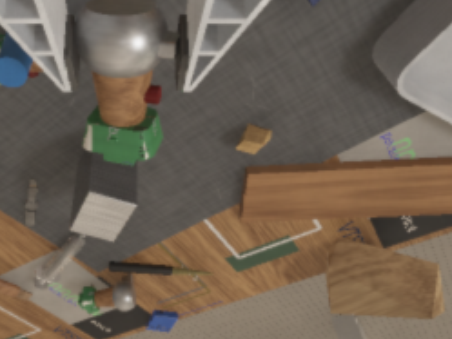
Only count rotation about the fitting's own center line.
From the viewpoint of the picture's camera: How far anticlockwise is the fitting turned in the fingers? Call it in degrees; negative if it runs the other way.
-18
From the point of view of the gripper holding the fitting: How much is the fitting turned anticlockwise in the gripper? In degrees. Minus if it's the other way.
-18
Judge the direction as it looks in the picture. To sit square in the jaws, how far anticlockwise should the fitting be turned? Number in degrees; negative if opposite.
18
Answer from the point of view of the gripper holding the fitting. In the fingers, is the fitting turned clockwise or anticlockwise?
Clockwise
